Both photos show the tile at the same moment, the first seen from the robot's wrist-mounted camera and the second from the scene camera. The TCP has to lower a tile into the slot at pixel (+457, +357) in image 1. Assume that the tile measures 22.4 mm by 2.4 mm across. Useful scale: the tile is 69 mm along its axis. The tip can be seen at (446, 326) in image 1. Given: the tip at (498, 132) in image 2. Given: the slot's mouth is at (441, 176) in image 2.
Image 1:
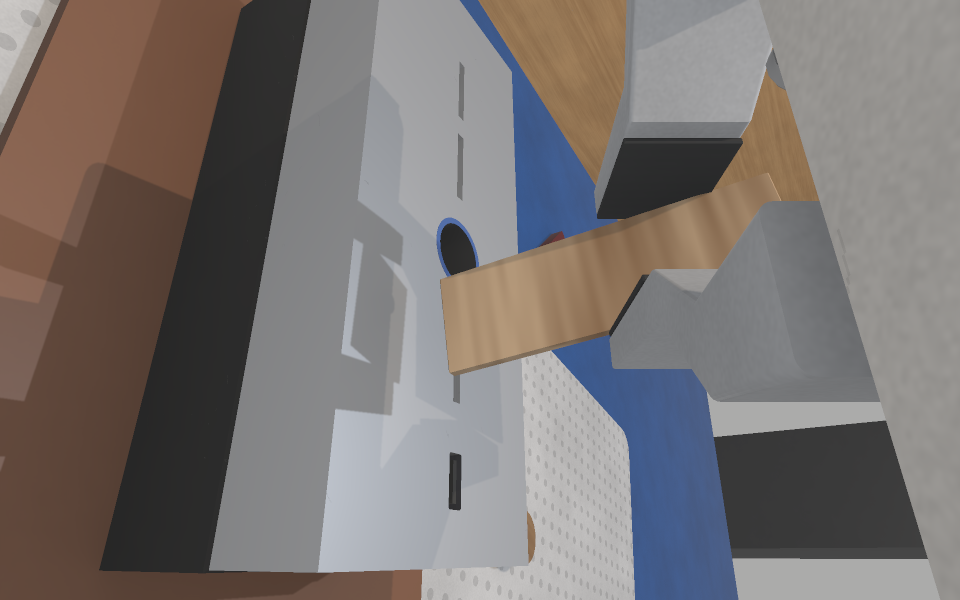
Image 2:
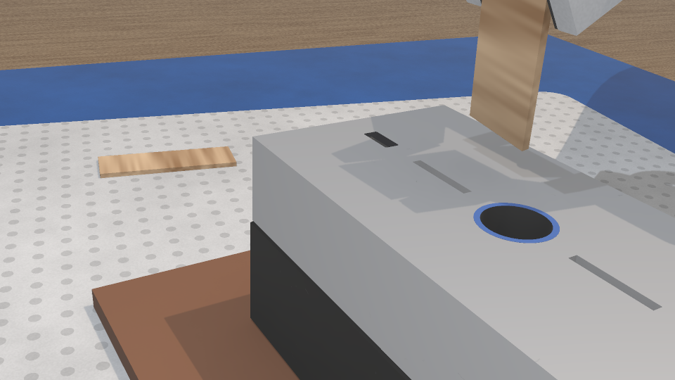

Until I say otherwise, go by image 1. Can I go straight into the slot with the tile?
Not yet. Swing the tile's tail end 3° toward the bottom of the picture and 11° nearer to the camera, pivoting on its tip. Move the tile 7.7 mm toward the bottom of the picture and 17.5 mm further from the camera. Then push it straight in.
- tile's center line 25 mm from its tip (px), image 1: (556, 293)
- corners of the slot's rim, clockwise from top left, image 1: (454, 314), (460, 317), (459, 403), (453, 401)
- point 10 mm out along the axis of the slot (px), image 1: (491, 350)
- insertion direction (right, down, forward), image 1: [-0.85, 0.22, 0.48]
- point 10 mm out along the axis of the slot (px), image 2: (445, 142)
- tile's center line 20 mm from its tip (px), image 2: (506, 68)
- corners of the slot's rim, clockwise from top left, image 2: (412, 161), (420, 160), (472, 191), (463, 193)
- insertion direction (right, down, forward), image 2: [-0.05, 0.90, 0.43]
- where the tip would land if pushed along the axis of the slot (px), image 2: (492, 164)
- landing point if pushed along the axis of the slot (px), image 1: (409, 335)
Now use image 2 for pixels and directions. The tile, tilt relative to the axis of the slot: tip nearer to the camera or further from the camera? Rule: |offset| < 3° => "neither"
further
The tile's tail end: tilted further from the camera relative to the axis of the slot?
no
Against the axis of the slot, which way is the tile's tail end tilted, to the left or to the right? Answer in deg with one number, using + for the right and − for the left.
-1
